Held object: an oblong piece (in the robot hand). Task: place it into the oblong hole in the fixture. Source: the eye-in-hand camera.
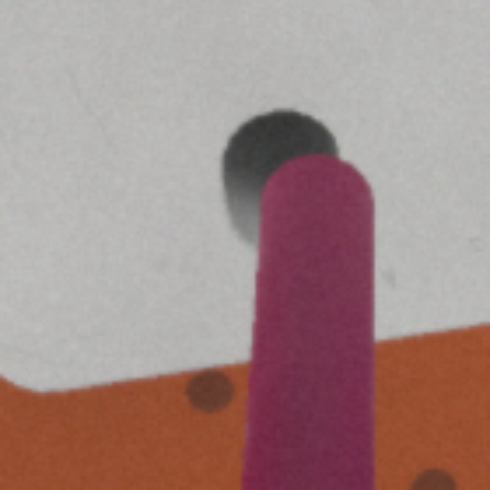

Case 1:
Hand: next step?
Tilt the oblong piece's rear end 7 degrees right, pivoting on its leading end. Turn it 7 degrees counterclockwise, as seen from its rear end. Move the oblong piece 1.3 mm left and 1.2 mm away from the camera. Then guide it straight in.
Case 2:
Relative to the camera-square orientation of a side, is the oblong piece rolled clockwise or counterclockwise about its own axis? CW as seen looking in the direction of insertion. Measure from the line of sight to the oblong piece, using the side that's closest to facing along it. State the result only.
Counterclockwise
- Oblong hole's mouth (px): (284, 184)
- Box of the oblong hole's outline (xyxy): [222, 112, 346, 255]
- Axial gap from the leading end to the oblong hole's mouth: 8.4 mm
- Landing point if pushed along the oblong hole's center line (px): (302, 159)
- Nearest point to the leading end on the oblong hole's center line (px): (299, 249)
